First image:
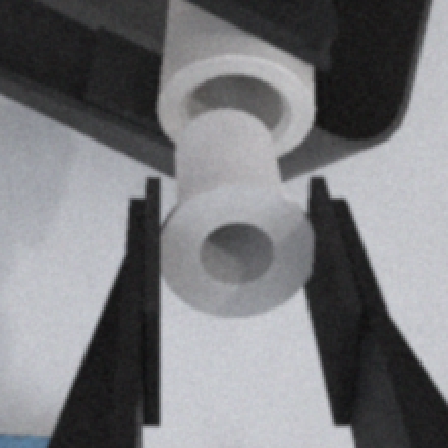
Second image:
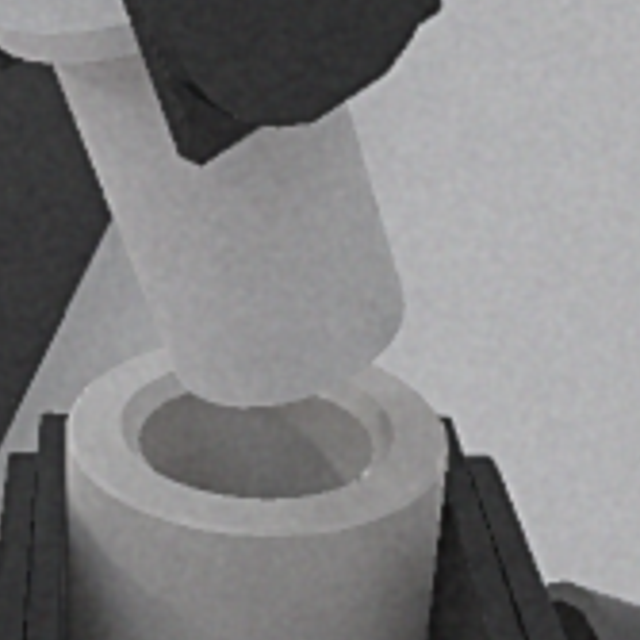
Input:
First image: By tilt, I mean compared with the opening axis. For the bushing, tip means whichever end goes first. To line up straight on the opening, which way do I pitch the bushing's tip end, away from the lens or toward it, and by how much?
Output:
Toward the lens, 20°
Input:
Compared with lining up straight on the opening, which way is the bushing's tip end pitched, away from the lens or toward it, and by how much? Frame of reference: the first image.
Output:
Away from the lens, 20°
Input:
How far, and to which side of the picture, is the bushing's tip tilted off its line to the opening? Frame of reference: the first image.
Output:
5° to the left
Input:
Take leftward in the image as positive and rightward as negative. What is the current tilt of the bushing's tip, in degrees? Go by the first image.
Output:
5°
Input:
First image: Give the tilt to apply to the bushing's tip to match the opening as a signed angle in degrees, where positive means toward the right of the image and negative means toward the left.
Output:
+5°
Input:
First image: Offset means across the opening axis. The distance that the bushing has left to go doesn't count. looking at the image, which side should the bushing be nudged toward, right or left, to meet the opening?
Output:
right
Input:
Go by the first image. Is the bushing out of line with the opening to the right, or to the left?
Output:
left
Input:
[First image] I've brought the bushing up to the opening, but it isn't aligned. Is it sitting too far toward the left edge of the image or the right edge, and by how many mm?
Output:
The left edge, 2 mm
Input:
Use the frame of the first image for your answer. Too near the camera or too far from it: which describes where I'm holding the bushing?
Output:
Too far from it.
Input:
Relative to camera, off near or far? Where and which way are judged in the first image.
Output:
Far
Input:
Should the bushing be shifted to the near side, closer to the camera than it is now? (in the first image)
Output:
Yes
